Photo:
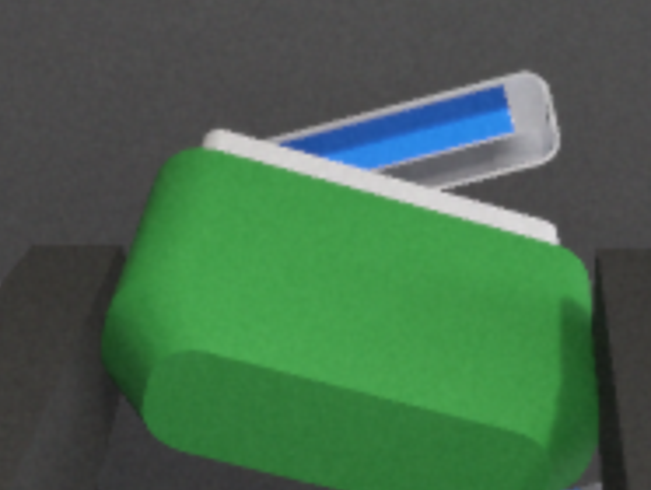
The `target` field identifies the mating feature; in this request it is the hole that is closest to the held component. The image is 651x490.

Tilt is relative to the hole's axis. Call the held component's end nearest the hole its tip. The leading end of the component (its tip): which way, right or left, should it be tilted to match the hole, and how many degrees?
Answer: Left, 4°
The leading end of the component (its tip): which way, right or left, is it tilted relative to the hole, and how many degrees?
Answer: Right, 4°
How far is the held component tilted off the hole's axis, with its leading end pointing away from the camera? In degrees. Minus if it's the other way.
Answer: -3
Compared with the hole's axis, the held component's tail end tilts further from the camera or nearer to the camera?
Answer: Further
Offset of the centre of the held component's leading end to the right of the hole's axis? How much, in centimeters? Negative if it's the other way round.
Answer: -0.05
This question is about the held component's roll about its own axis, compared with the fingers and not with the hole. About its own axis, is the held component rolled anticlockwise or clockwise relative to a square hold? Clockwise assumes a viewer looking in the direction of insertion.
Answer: Clockwise
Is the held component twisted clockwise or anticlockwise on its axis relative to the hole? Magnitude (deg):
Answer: 31 deg clockwise
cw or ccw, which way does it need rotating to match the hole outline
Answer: ccw
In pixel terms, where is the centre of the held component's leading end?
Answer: (375, 212)
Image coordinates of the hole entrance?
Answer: (378, 158)
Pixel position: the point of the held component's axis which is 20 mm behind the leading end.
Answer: (361, 338)
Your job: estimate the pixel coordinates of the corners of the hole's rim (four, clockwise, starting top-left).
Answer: (197, 162), (539, 72), (558, 154), (226, 240)
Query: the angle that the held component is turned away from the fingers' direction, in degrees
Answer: 1
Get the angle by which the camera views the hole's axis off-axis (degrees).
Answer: 25
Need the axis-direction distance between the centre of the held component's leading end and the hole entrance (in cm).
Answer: 1.03
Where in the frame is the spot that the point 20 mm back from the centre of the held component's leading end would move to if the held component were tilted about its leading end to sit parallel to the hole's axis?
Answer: (379, 325)
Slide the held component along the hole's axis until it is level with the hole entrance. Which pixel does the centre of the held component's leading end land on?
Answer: (374, 163)
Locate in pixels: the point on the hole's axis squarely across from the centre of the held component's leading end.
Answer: (380, 206)
